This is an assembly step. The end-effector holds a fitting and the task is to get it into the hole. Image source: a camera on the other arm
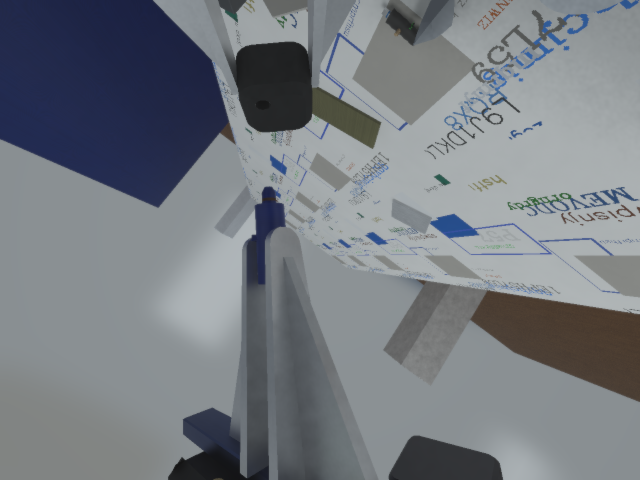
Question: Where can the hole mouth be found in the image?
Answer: (263, 105)

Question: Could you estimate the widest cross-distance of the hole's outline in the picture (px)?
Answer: 15

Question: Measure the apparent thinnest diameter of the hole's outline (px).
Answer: 9

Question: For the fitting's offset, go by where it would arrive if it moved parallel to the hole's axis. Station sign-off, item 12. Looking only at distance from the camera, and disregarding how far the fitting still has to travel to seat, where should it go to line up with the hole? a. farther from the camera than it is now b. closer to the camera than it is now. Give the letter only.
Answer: a

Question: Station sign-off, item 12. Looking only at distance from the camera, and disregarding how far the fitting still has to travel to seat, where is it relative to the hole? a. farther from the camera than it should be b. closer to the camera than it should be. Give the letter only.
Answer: b

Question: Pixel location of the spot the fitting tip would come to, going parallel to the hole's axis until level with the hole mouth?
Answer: (260, 97)

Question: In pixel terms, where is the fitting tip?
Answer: (268, 187)

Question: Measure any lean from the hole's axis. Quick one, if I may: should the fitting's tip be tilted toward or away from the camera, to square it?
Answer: Away

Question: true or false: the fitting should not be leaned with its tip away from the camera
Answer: false

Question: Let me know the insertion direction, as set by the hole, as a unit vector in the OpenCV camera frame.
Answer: [-0.11, -0.98, 0.17]

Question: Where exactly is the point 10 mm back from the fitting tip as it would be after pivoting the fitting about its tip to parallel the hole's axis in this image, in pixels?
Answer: (271, 221)

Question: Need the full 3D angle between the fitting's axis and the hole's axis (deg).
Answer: 6
